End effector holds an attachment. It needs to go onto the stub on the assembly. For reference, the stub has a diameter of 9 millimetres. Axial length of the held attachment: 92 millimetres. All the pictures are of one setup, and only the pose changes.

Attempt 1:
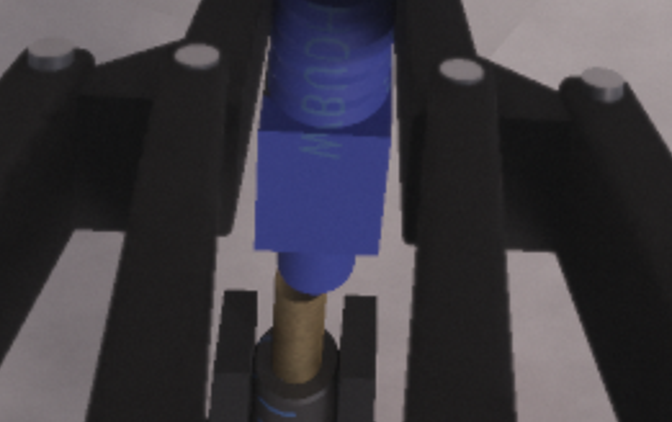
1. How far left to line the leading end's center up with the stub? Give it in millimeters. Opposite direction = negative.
+2.2
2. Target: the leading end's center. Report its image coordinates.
[316, 258]

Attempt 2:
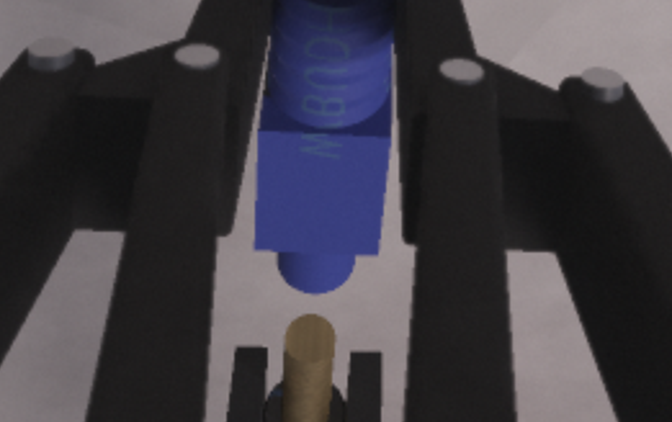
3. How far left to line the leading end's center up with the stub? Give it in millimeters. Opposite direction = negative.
0.0
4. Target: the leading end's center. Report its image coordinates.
[316, 258]

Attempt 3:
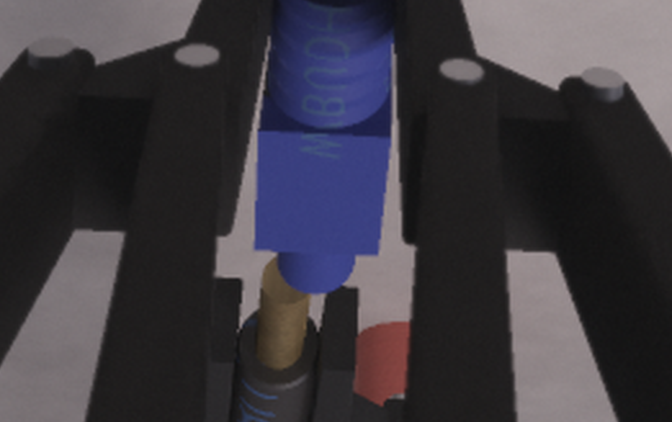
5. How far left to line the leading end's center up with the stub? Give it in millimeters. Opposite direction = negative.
+4.2
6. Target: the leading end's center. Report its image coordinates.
[316, 258]

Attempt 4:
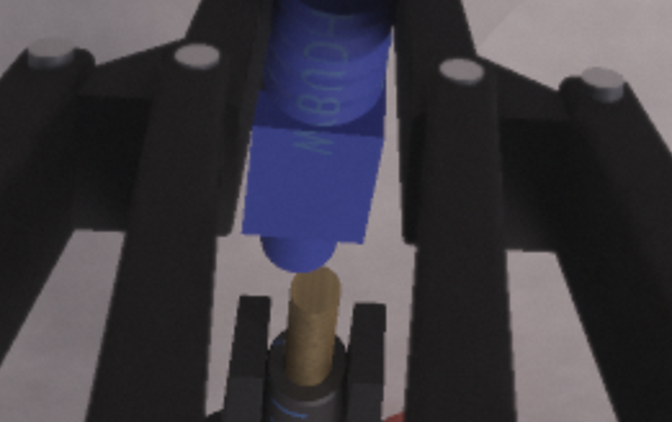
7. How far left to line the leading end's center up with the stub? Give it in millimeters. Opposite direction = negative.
-3.9
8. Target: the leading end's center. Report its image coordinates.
[299, 236]

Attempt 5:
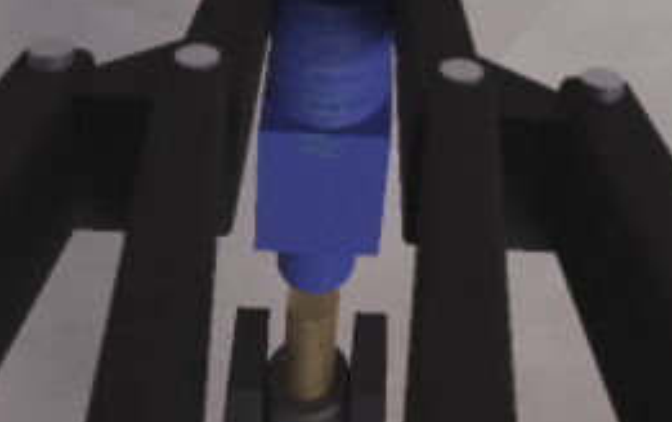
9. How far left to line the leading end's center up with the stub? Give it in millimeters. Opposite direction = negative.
0.0
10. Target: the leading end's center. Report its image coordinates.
[316, 258]
